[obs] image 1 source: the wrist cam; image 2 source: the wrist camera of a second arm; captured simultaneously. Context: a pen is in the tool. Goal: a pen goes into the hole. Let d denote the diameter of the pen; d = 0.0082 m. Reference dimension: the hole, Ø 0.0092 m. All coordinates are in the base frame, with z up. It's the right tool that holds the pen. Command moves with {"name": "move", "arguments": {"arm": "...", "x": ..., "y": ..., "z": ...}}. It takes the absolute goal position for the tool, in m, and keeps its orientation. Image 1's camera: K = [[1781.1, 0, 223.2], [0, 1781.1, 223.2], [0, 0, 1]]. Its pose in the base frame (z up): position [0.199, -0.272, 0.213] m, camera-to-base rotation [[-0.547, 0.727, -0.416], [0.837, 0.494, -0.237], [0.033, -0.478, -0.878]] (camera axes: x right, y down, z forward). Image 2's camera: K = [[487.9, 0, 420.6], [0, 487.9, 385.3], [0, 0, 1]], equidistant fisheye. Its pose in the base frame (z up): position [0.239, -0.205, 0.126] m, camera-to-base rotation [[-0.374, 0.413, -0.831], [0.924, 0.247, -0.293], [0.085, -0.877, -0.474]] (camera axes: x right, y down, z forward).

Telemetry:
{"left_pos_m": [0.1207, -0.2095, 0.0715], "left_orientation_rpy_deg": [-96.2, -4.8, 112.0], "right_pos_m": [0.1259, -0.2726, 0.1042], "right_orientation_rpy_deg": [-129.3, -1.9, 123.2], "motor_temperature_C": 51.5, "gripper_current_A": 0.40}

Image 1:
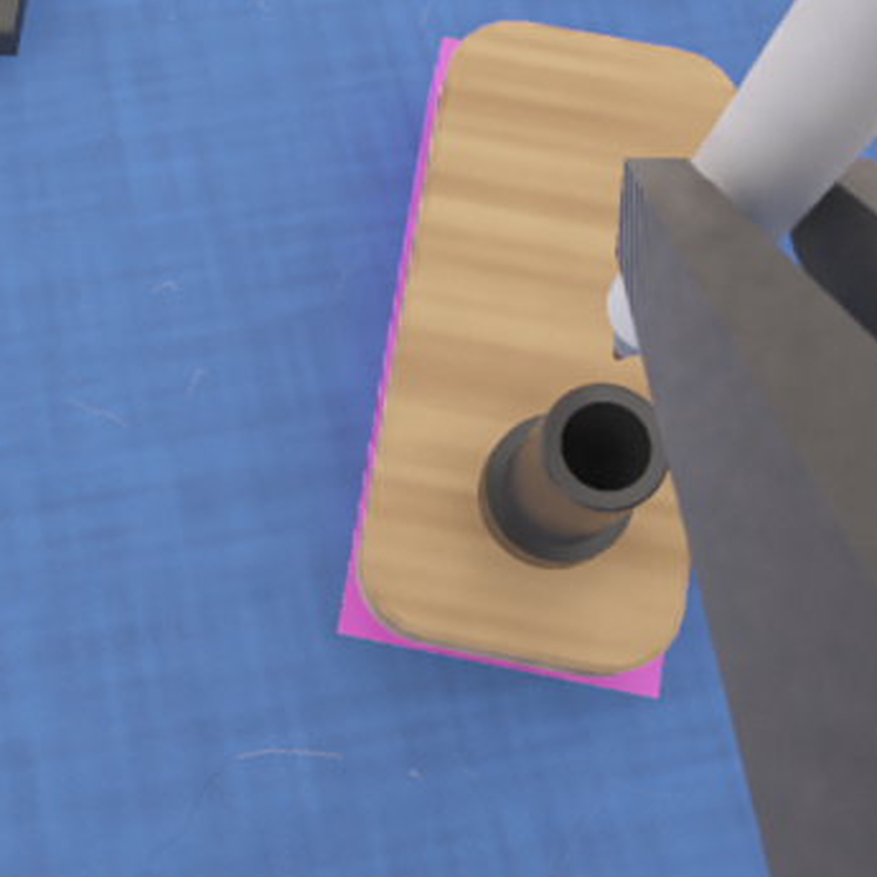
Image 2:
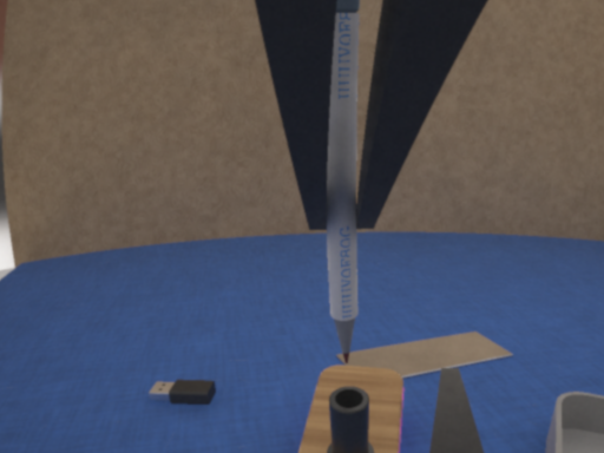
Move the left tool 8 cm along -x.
{"name": "move", "arguments": {"arm": "left", "x": 0.0407, "y": -0.2095, "z": 0.0715}}
